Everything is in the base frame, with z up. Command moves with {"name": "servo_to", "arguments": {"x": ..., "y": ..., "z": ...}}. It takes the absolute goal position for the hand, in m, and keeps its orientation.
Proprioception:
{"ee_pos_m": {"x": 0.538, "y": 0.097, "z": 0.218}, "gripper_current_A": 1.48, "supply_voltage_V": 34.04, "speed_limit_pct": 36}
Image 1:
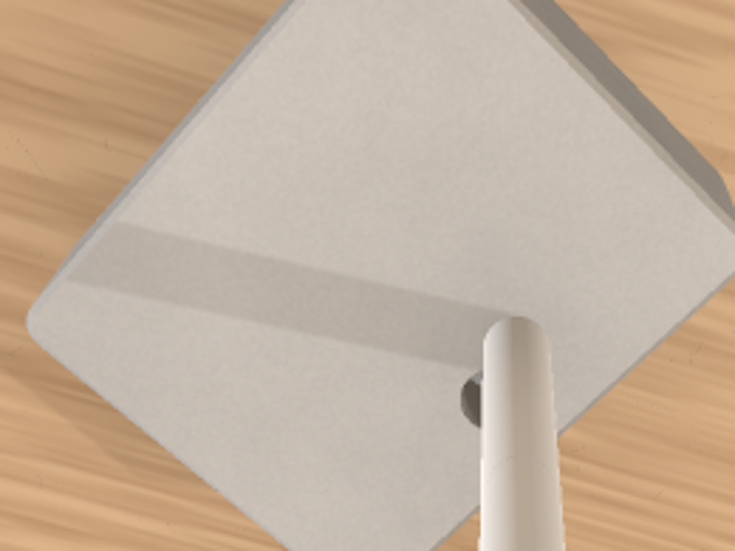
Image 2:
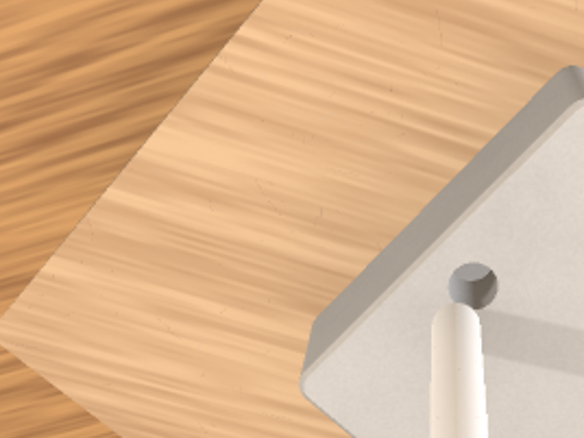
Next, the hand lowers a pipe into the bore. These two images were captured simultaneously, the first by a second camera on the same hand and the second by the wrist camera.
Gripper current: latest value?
1.48 A

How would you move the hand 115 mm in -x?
{"name": "servo_to", "arguments": {"x": 0.423, "y": 0.097, "z": 0.218}}
